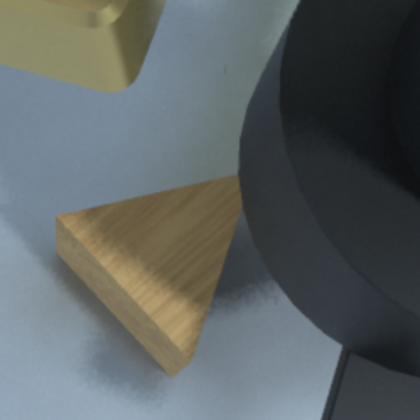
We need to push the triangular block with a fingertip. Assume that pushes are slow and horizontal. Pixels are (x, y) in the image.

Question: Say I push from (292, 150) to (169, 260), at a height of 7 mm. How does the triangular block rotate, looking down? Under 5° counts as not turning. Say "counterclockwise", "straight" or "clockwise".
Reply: straight
